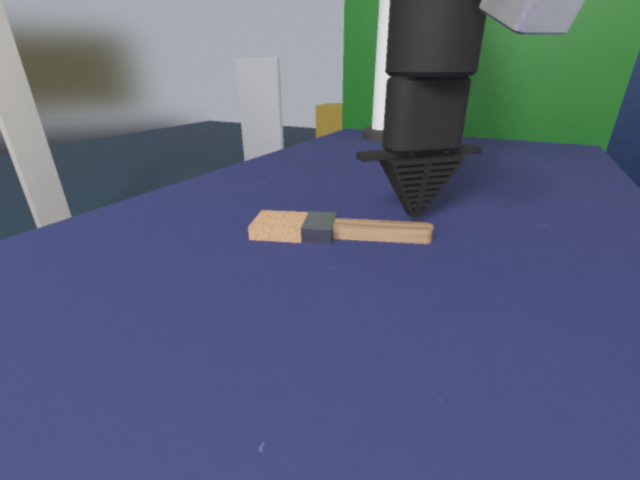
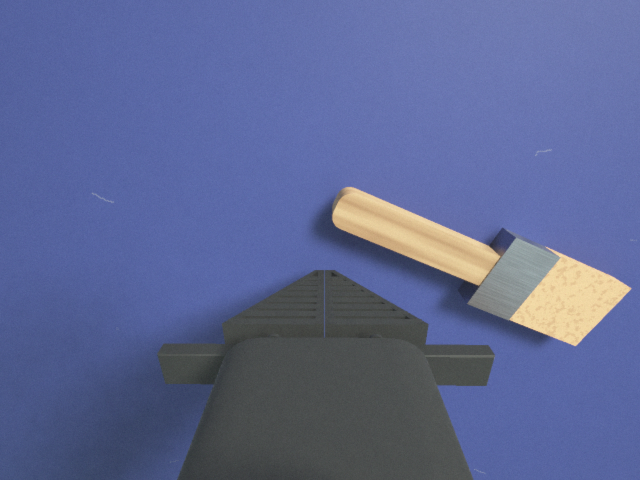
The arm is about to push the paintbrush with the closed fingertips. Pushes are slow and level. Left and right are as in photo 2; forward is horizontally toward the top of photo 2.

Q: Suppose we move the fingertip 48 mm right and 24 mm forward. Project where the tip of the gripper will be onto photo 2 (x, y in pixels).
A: [422, 237]

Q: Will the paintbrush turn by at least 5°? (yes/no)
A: yes
